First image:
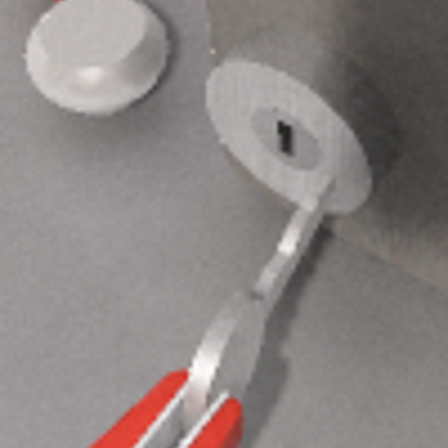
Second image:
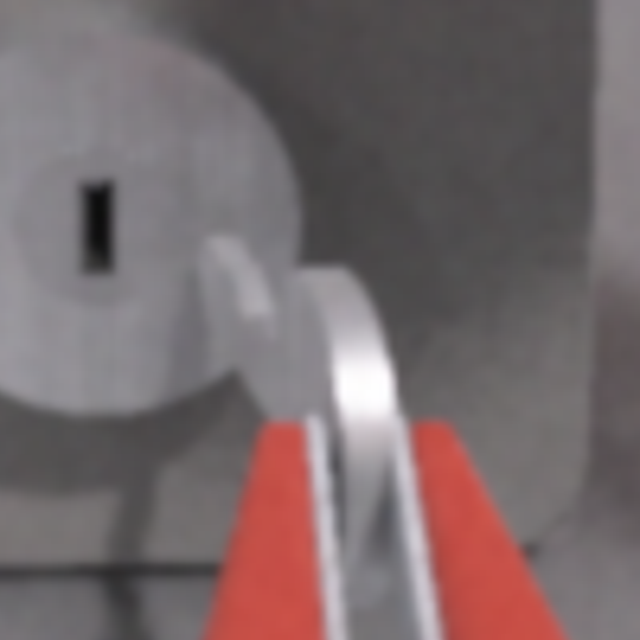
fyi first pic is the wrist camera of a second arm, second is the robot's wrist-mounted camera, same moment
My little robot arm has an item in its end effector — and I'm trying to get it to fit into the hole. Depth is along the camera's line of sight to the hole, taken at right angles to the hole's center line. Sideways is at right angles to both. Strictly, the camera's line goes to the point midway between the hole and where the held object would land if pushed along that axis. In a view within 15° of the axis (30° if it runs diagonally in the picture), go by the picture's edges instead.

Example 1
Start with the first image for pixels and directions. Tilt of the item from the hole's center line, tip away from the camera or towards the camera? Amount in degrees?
Away, 8 degrees
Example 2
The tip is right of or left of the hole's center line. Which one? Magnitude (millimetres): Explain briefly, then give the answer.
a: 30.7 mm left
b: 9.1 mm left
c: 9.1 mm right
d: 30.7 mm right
Tip at [328, 179], hole at [286, 138]
Gap along the axis ≈ 1.7 mm
Pushed straight in, it lands at [334, 172]
Its miss has a component of 58.3 px right
Scale that way ≈ 6.42 px/mm
Offset = 58.3 / 6.42 = 9.1 mm
Answer: c
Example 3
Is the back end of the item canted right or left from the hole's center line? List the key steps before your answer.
Tip at [328, 179]
30 mm back along its center line: [248, 324]
If it were straight, that would be at [214, 316]
The difference has a component of 30.2 px right
At about 6.86 px/mm, that's 30.2 / 6.86 = 4.4 mm
Its back end leans asin(4.4 / 30) = 8° that way, so its tip points left
Answer: Right
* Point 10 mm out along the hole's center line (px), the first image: [249, 181]
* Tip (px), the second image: [213, 262]
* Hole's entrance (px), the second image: [97, 227]
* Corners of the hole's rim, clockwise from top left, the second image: [78, 181], [113, 180], [116, 273], [81, 274]
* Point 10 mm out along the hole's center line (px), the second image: [93, 275]
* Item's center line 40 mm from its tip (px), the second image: [336, 446]
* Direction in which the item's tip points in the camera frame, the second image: [-0.19, -0.23, 0.95]
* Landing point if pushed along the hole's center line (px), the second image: [212, 254]
